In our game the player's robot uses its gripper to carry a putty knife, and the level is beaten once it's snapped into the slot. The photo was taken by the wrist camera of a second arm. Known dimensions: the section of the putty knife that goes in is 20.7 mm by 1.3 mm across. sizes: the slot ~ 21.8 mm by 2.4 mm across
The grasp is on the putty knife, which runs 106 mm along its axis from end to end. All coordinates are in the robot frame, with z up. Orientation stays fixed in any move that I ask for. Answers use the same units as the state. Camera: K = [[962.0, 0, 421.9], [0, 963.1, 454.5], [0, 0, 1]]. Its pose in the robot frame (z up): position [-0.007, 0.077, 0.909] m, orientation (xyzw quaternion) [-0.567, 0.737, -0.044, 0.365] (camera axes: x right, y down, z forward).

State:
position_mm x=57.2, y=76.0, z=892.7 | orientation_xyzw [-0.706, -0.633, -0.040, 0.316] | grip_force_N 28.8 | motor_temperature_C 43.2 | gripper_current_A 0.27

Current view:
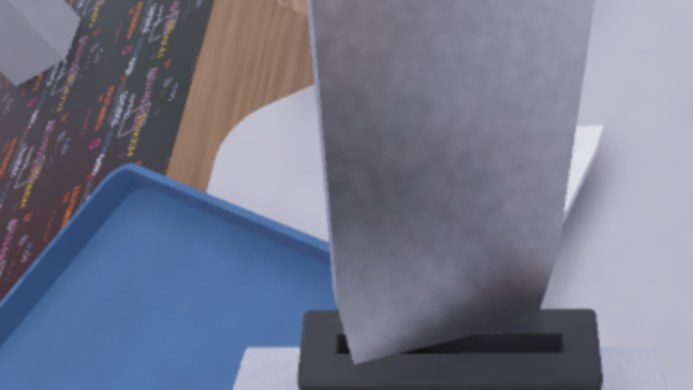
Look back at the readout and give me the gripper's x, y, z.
x=57.2, y=76.0, z=892.7
